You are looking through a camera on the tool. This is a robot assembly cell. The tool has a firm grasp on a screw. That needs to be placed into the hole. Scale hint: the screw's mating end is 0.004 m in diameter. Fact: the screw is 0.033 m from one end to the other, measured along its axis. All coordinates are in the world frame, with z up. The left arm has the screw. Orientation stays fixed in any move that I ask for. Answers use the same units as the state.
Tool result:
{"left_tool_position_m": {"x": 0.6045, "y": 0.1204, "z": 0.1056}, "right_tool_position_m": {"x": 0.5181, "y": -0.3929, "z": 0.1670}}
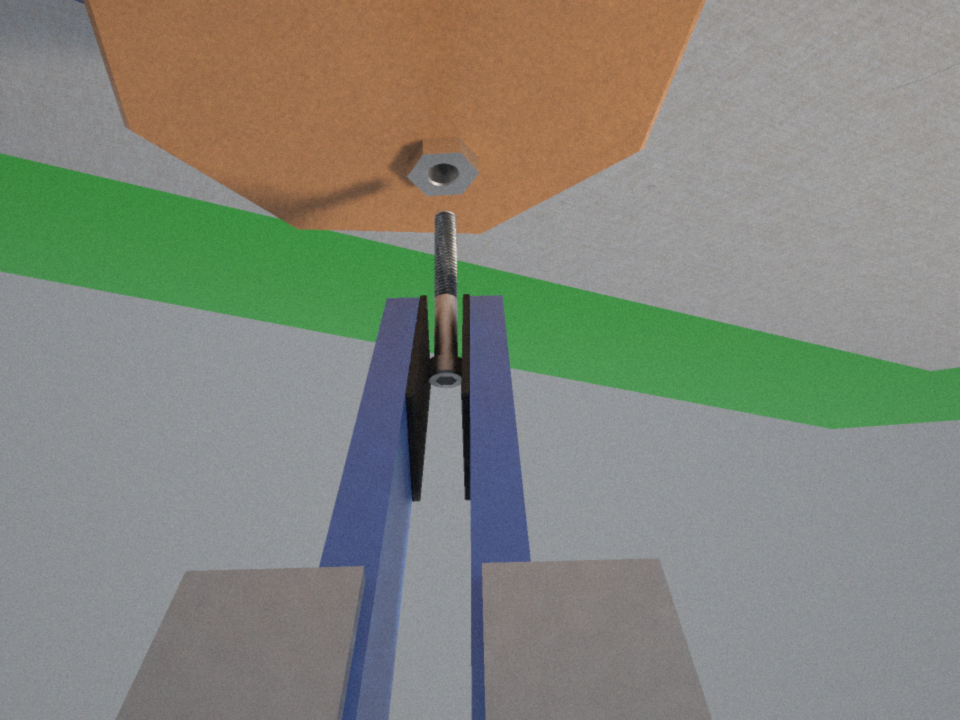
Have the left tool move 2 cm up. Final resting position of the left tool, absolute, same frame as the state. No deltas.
{"x": 0.6045, "y": 0.1204, "z": 0.1256}
